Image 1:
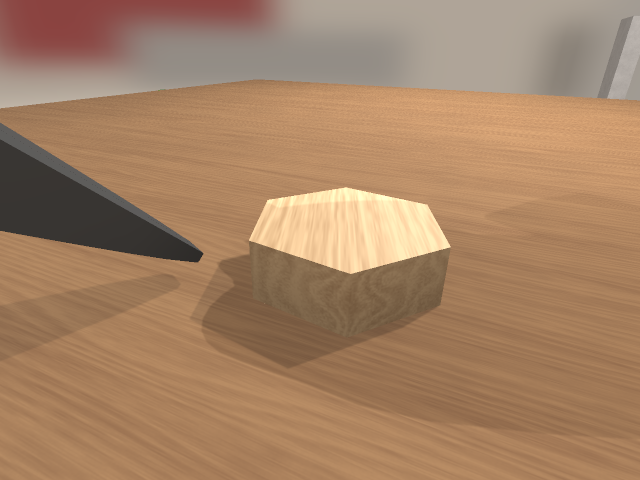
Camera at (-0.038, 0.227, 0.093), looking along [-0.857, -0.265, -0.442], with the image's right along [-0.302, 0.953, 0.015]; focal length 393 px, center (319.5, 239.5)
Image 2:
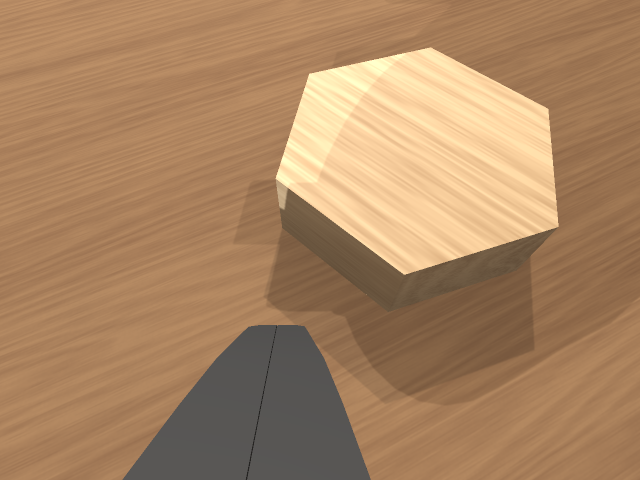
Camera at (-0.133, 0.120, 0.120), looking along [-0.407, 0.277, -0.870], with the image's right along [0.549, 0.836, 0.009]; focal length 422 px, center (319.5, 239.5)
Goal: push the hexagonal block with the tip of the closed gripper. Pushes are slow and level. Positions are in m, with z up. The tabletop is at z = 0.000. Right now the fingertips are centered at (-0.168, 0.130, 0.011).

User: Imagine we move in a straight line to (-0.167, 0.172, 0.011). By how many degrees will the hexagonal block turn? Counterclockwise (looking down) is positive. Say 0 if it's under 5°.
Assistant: 14
